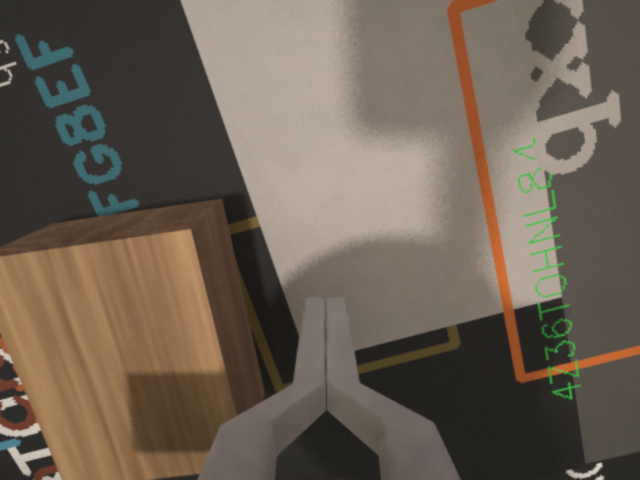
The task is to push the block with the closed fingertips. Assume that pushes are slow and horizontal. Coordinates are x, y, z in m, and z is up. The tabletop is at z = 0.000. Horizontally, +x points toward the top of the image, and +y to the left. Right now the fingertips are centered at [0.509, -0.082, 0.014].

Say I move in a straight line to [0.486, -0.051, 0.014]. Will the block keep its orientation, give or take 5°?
No

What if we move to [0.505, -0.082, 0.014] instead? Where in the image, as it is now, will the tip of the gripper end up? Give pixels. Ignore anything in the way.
[324, 327]

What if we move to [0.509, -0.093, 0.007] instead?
[363, 302]
